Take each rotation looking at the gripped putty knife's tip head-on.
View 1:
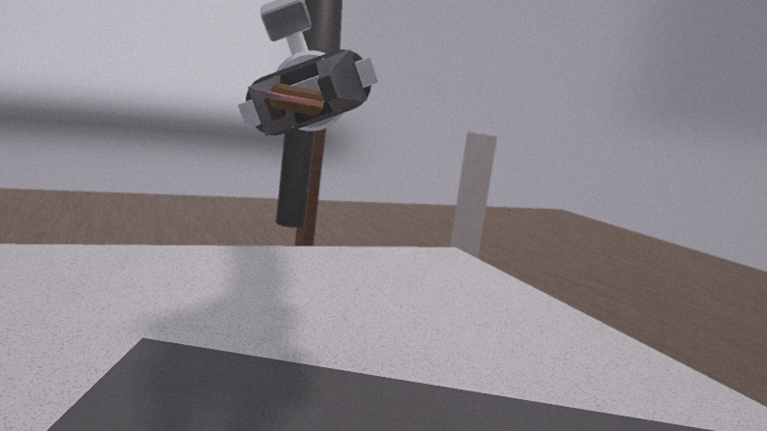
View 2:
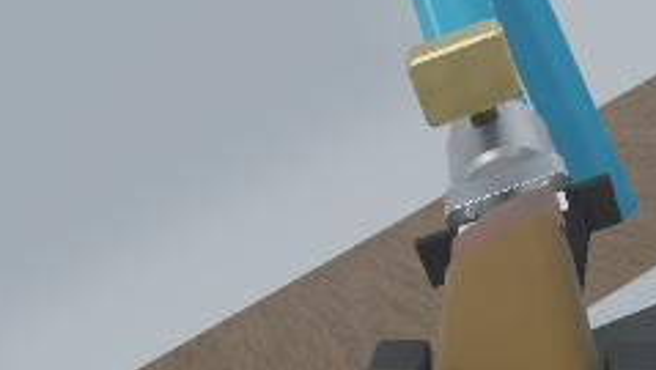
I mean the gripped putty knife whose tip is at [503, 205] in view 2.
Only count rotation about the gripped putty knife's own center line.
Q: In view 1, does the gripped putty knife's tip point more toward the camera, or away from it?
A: toward
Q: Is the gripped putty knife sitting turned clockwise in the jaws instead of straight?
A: yes
